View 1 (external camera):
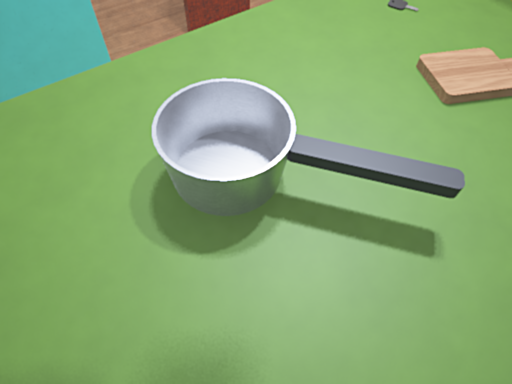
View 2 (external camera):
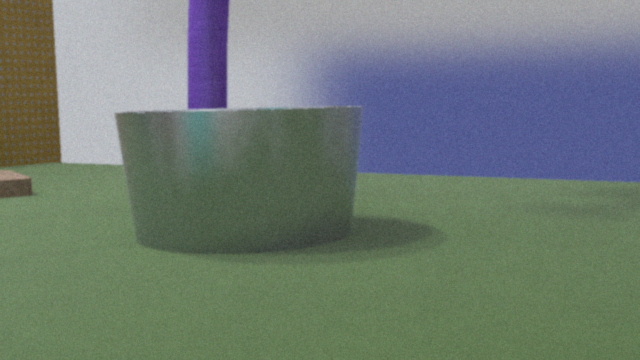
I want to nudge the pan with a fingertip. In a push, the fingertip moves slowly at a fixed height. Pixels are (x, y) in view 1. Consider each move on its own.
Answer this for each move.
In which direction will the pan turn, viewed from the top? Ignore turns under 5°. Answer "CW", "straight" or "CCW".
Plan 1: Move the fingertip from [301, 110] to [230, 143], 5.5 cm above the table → CW
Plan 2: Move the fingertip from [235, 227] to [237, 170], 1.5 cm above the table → straight
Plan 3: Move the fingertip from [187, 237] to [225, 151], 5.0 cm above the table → straight
